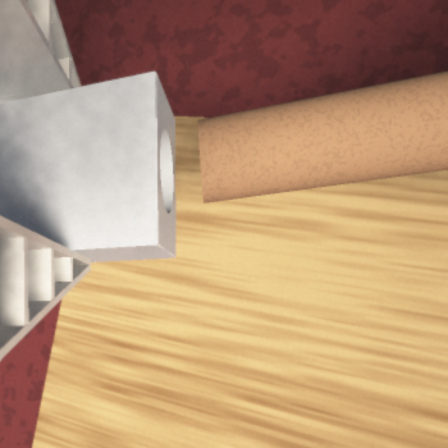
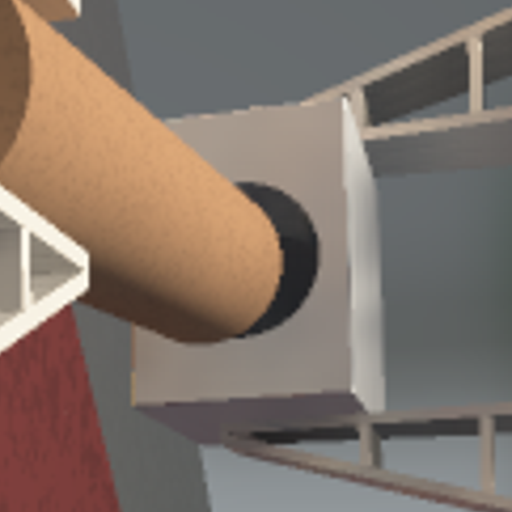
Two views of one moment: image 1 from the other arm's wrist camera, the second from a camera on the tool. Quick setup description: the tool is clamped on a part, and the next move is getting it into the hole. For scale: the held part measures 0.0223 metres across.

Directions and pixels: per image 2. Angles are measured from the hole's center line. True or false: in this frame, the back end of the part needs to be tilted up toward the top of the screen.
True
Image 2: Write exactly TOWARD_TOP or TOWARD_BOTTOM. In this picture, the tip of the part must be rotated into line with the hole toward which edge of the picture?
TOWARD_BOTTOM
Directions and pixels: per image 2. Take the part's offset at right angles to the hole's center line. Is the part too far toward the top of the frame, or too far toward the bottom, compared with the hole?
Too far toward the bottom
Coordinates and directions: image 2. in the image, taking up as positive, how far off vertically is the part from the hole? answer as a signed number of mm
-2.5 mm
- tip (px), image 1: (200, 162)
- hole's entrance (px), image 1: (167, 171)
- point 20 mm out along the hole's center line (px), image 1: (245, 161)
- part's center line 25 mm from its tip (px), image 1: (302, 145)
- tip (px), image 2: (203, 266)
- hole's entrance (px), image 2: (240, 260)
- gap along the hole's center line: 8.5 mm
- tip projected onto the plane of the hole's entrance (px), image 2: (214, 279)
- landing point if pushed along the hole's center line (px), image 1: (169, 166)
